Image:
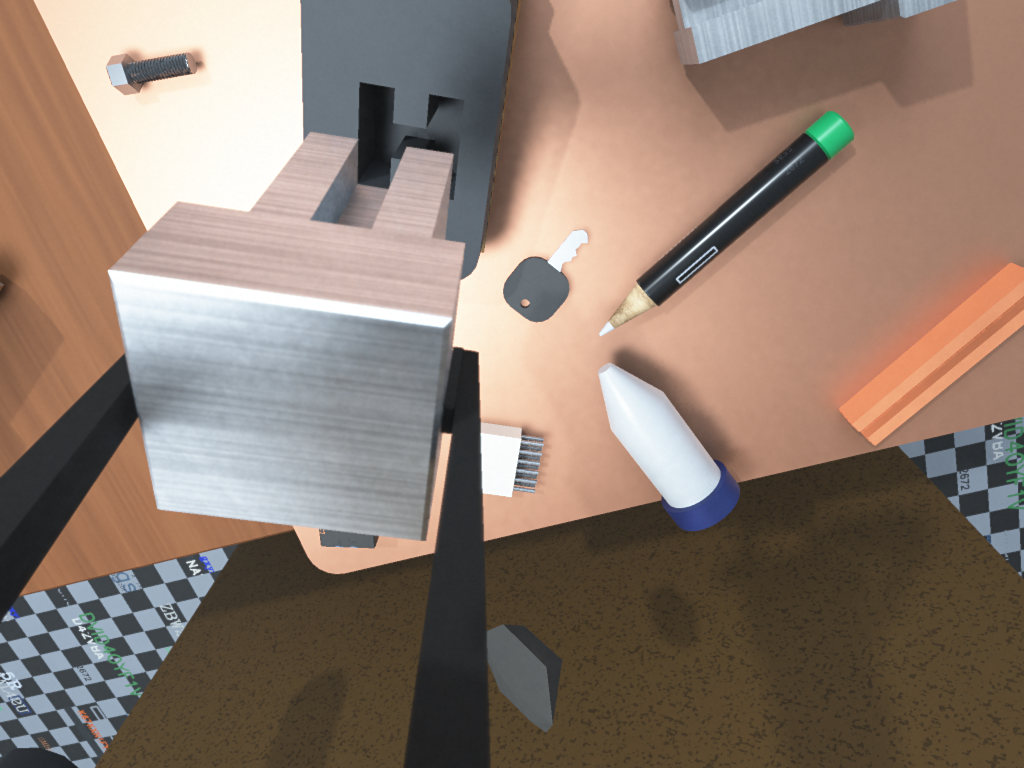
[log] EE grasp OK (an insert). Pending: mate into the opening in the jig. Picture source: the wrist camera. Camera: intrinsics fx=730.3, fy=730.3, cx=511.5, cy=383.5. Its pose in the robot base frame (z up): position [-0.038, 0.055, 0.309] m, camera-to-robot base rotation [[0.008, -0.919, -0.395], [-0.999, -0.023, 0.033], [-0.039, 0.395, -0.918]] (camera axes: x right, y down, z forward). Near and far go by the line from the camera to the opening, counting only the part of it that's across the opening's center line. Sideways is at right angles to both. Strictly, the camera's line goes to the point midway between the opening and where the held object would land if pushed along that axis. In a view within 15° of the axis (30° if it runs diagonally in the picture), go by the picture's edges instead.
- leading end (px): (379, 209)
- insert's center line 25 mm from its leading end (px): (361, 253)
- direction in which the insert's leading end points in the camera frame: [0.03, -0.60, 0.80]
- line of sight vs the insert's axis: 26 degrees
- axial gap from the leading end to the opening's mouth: 75.7 mm
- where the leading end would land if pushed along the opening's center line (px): (427, 125)
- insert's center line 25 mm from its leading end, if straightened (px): (356, 250)
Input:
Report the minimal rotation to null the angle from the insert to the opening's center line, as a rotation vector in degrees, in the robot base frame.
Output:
[-2, 1, -1]
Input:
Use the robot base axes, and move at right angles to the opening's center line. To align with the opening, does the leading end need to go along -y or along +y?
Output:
+y
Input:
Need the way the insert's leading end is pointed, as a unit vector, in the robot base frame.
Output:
[0.23, 0.01, -0.97]
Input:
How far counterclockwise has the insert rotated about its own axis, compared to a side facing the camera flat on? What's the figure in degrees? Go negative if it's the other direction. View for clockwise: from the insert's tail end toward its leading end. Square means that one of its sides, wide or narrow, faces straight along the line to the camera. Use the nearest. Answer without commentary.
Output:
19
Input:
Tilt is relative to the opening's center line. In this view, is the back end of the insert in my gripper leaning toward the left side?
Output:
No
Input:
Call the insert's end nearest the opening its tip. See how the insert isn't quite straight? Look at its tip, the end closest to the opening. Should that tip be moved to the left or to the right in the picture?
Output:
Right
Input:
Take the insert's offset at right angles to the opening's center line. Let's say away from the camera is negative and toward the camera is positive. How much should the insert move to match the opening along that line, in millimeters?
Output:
-9.4 mm
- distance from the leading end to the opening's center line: 9.7 mm
